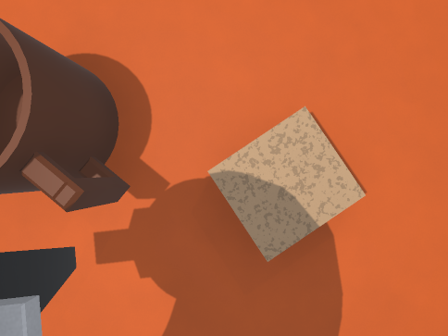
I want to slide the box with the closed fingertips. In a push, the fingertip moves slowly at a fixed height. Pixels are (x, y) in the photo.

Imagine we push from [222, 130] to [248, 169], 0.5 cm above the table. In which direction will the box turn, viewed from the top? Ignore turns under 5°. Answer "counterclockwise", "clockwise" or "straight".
counterclockwise
